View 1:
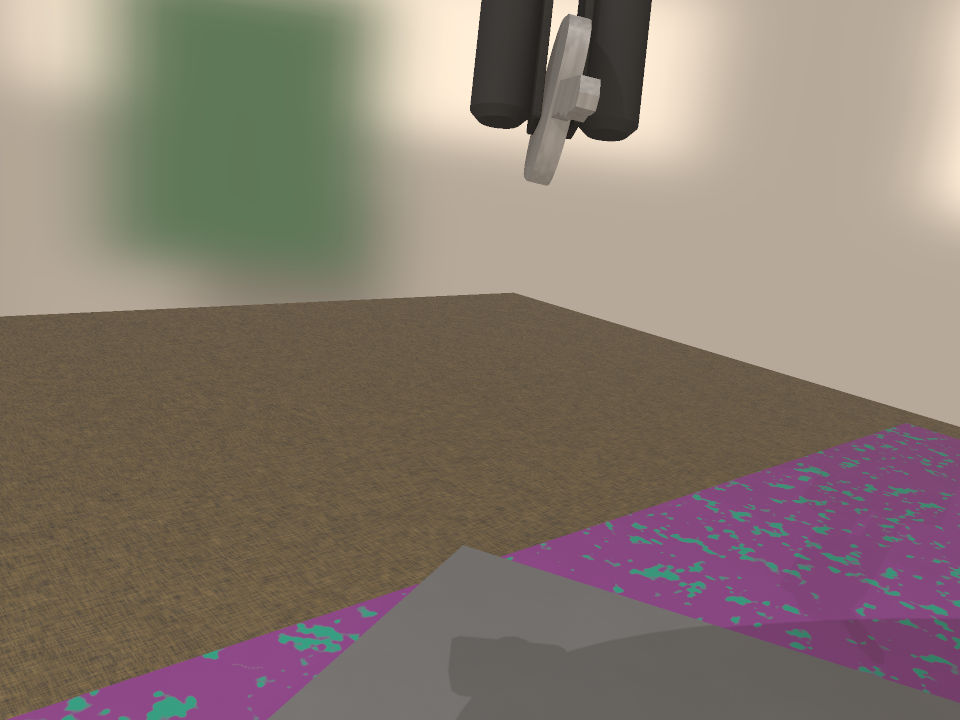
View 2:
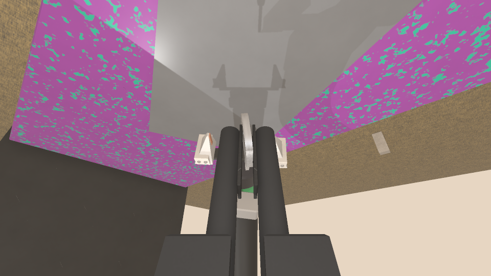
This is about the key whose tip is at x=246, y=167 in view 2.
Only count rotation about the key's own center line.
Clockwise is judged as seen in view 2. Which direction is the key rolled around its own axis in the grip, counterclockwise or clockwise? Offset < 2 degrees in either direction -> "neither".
counterclockwise

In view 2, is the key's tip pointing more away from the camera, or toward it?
away
